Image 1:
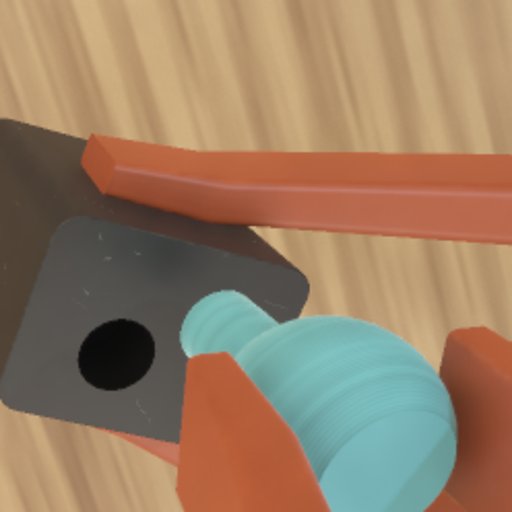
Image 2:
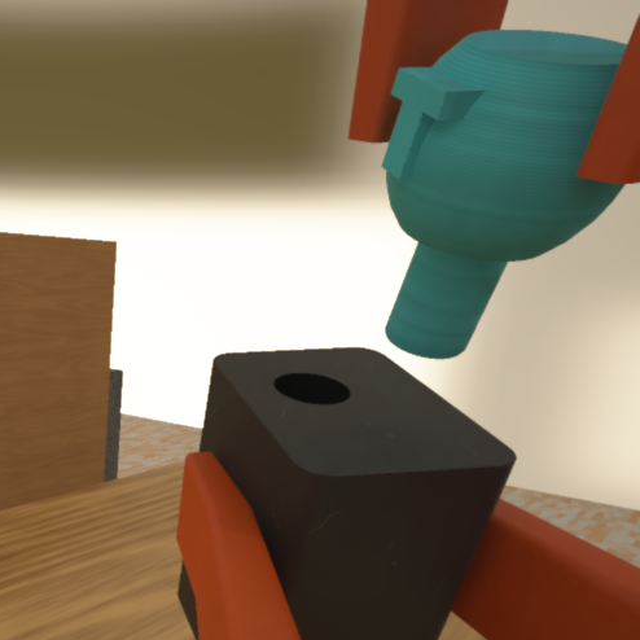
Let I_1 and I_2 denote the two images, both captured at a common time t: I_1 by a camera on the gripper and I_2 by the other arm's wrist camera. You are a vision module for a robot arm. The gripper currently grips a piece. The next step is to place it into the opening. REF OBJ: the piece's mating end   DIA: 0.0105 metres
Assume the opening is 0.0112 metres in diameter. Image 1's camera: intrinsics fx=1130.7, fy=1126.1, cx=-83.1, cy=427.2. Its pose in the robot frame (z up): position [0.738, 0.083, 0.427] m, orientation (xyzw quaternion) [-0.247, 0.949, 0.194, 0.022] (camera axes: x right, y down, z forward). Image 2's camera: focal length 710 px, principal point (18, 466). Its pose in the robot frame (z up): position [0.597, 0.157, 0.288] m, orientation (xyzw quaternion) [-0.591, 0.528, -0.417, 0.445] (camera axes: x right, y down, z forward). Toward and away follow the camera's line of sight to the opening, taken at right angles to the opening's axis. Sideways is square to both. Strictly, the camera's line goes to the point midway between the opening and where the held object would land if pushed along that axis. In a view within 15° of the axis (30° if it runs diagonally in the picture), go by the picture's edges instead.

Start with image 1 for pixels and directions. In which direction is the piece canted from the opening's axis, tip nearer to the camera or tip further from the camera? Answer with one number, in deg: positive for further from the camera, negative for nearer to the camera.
-8
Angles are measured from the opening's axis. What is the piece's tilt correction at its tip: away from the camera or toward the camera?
The tip needs 8° away from the camera.
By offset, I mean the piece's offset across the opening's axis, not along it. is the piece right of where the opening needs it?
yes
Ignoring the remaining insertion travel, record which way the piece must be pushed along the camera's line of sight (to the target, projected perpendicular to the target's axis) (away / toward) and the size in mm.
Away, 0.7 mm
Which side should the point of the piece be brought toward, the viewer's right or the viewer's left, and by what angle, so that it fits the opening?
The viewer's right, 5°
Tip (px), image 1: (215, 326)
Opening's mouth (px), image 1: (116, 355)
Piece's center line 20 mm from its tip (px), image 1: (301, 403)
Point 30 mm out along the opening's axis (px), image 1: (189, 464)
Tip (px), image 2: (423, 339)
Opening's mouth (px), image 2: (311, 388)
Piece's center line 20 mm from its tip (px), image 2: (486, 195)
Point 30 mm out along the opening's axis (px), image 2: (360, 181)
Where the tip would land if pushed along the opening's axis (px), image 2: (403, 404)
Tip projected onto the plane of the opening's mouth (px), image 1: (189, 296)
